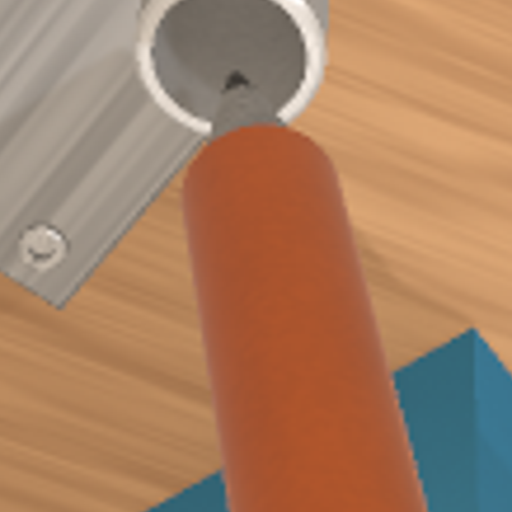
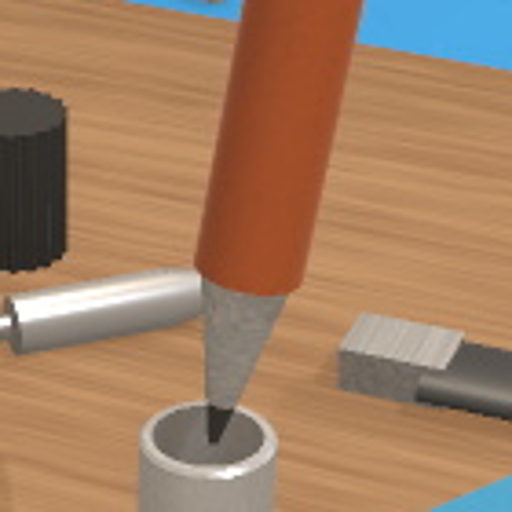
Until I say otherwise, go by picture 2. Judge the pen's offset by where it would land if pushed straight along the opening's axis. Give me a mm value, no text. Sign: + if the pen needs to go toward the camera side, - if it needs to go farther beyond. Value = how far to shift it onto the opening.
-1
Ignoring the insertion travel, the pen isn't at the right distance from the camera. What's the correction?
Move it farther from the camera.
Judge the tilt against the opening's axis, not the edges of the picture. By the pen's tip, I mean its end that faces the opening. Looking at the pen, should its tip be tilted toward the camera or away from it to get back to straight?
away
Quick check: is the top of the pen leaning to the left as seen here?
No.
